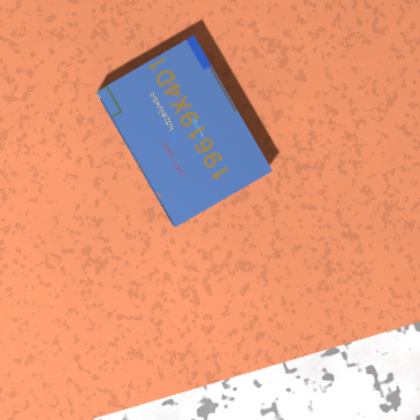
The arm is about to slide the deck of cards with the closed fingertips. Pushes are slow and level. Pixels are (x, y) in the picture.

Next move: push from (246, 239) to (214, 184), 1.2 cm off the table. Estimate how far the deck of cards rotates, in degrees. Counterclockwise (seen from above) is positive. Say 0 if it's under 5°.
0
